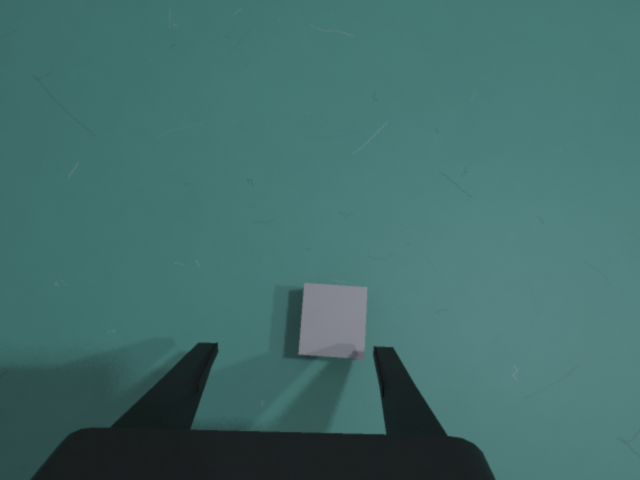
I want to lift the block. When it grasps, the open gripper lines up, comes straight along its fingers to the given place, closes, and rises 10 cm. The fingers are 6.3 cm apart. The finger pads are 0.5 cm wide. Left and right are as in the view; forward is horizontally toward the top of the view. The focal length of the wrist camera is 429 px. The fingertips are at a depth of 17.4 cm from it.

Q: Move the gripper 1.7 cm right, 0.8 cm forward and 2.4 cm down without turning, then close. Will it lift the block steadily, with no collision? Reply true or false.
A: true
